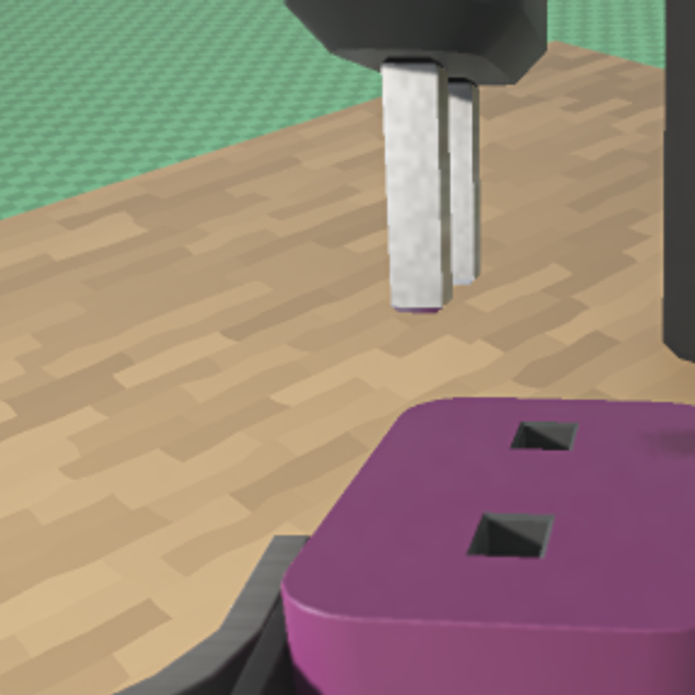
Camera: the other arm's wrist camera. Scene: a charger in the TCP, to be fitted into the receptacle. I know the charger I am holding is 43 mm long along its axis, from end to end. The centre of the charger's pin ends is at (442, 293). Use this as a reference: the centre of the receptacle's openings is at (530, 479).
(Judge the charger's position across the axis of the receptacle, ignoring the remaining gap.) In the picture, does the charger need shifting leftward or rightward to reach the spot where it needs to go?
It needs shifting rightward.

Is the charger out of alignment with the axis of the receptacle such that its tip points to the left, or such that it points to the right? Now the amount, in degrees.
2° left

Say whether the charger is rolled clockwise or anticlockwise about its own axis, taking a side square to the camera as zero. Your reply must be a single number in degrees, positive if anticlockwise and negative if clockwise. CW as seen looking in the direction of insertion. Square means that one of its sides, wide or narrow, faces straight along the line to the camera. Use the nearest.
-8

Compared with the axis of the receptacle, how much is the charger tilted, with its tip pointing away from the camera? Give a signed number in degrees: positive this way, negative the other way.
-5

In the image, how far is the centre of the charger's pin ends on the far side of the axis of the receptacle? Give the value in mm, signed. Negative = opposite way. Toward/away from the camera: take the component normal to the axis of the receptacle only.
19.0

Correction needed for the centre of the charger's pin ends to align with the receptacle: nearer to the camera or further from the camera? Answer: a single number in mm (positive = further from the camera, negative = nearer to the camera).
-19.0

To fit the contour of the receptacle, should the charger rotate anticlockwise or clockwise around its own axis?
Clockwise

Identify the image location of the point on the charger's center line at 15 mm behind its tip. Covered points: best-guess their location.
(437, 112)

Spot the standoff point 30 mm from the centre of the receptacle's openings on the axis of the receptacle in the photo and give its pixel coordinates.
(522, 63)

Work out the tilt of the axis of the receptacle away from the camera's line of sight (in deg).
69

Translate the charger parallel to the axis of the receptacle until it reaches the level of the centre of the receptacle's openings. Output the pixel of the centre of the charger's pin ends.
(448, 409)
